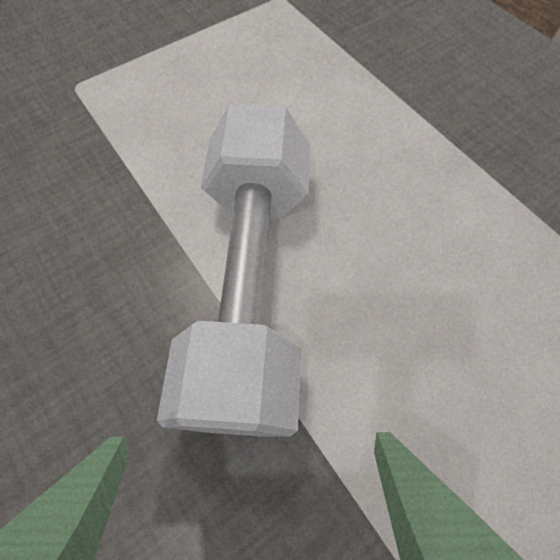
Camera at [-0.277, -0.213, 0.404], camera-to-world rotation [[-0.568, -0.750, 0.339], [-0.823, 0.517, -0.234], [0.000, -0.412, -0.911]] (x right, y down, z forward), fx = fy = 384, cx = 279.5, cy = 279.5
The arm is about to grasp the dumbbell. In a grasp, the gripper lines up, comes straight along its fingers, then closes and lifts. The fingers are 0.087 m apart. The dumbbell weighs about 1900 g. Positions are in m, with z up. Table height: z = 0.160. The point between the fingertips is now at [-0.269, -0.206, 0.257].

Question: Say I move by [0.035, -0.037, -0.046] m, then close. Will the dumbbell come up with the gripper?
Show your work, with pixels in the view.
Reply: Open fingertips: [195, 341] and [364, 338]
Their height above the table: 0.051 m
Way in: a finger hits the dumbbell at [182, 382].
Answer: No

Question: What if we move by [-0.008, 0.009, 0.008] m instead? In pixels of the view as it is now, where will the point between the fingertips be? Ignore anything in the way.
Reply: [238, 482]

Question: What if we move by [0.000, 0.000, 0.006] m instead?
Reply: [249, 443]

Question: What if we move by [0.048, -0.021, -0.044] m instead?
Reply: [240, 336]

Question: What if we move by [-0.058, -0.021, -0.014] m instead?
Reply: [396, 555]

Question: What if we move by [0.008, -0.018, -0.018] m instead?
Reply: [279, 399]

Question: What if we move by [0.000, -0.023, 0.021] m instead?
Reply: [308, 396]

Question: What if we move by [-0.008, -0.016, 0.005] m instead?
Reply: [302, 434]

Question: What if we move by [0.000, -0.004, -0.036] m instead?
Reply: [264, 439]
